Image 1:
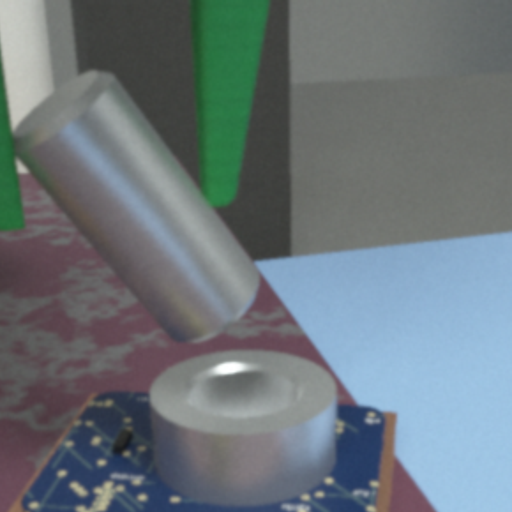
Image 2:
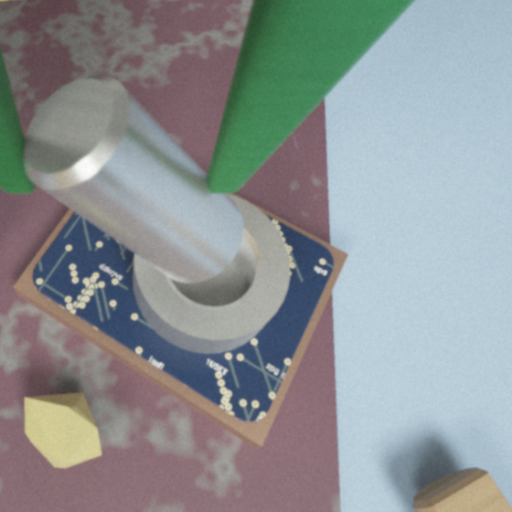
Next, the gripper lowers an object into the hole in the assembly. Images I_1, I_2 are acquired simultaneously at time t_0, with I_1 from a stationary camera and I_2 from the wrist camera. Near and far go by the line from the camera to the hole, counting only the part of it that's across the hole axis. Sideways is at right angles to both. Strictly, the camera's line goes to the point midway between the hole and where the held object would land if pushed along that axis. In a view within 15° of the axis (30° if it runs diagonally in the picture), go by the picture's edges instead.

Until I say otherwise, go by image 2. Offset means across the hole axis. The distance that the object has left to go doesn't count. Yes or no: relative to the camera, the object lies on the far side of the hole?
No
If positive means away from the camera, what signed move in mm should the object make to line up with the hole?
+3.5 mm
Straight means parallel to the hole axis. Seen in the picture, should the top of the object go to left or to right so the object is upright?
right
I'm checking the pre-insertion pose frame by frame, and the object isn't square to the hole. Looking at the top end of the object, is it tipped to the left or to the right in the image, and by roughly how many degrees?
To the left, about 32°
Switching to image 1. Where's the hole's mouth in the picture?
(243, 388)
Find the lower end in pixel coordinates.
(218, 309)
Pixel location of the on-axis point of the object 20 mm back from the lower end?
(157, 232)
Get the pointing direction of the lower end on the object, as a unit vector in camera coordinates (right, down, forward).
[0.50, 0.67, 0.55]
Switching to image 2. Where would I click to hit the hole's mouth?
(211, 260)
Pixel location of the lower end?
(200, 238)
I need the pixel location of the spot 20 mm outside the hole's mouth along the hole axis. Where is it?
(224, 230)
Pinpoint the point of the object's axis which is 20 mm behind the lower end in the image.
(155, 199)
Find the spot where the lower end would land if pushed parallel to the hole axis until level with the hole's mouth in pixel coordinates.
(191, 266)
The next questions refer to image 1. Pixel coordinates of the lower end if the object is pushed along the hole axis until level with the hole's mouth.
(222, 396)
